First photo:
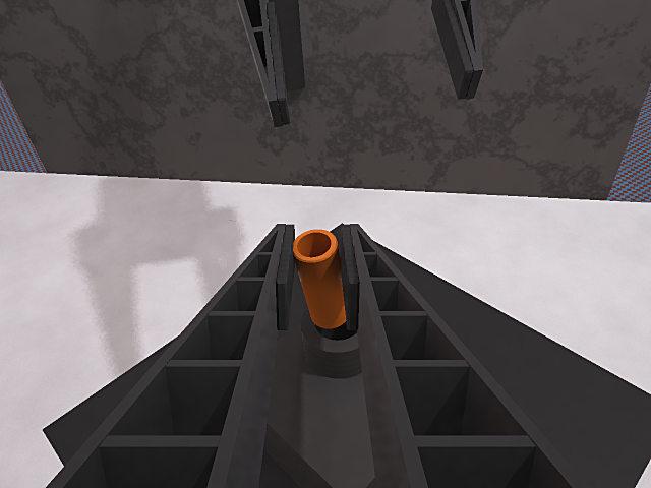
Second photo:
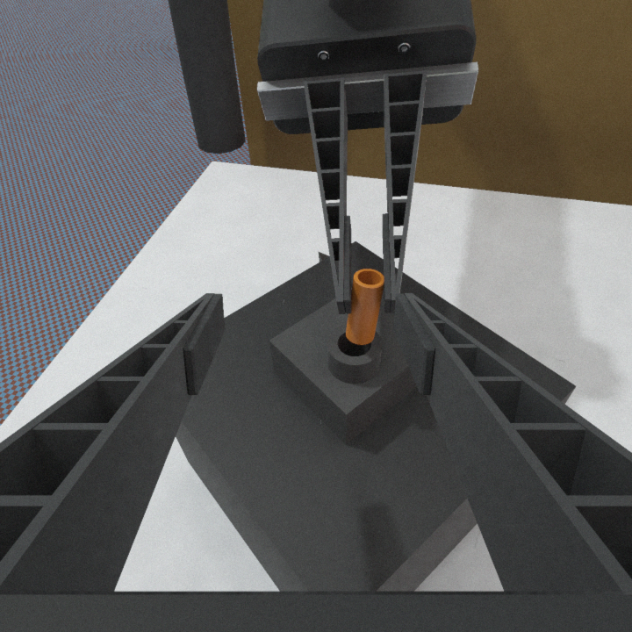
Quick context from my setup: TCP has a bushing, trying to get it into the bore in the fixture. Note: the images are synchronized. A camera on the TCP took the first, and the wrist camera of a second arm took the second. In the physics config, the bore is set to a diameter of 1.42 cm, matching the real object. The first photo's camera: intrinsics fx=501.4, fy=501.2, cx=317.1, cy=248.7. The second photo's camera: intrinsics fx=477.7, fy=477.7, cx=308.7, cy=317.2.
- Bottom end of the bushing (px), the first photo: [330, 312]
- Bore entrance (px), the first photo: [338, 321]
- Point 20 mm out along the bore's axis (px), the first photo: [334, 274]
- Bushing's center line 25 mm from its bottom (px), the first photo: [316, 256]
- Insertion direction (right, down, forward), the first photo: [0.07, 0.75, 0.66]
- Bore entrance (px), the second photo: [354, 343]
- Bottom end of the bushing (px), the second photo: [359, 334]
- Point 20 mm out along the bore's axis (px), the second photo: [355, 310]
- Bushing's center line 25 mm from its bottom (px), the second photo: [367, 287]
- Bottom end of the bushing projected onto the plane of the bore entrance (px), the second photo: [359, 342]
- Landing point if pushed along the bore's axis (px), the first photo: [331, 323]
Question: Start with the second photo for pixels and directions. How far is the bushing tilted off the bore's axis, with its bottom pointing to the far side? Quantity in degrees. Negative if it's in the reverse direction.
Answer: -5.6
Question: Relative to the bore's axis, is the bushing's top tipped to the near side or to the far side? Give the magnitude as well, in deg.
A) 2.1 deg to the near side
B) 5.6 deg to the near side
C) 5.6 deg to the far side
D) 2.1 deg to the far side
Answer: C
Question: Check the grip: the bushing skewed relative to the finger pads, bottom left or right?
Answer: Left
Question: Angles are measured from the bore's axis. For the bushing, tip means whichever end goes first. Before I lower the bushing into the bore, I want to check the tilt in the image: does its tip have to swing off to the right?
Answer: Yes
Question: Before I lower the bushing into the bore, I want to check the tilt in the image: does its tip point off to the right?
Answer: No
